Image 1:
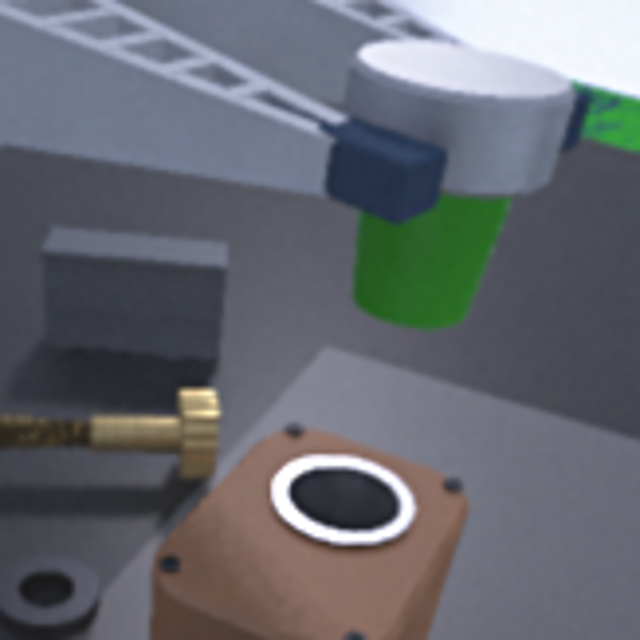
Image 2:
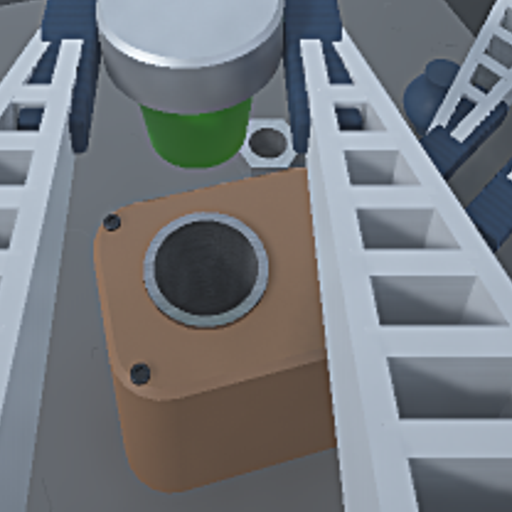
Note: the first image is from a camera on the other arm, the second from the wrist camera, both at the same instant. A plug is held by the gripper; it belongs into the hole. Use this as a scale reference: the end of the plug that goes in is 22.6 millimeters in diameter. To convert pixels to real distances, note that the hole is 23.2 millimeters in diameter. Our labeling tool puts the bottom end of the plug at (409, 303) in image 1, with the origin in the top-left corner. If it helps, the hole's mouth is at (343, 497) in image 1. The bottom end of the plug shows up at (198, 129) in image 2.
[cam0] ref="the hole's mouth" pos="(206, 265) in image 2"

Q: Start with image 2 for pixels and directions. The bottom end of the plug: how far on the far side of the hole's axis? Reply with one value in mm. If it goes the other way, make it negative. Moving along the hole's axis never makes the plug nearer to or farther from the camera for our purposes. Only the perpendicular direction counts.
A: 4.0
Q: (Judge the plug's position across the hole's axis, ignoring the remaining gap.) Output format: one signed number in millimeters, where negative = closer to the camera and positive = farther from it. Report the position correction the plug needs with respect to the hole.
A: -4.0
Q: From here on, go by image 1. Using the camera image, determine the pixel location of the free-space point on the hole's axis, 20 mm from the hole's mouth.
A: (362, 406)
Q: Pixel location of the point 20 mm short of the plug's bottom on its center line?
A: (439, 173)
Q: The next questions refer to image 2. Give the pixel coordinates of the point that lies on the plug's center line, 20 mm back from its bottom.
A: (193, 55)
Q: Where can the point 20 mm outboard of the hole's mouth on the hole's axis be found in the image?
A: (204, 210)
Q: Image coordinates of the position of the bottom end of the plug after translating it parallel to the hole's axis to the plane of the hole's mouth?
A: (201, 249)
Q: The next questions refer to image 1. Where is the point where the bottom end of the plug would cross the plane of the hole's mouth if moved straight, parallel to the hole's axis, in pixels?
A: (363, 504)
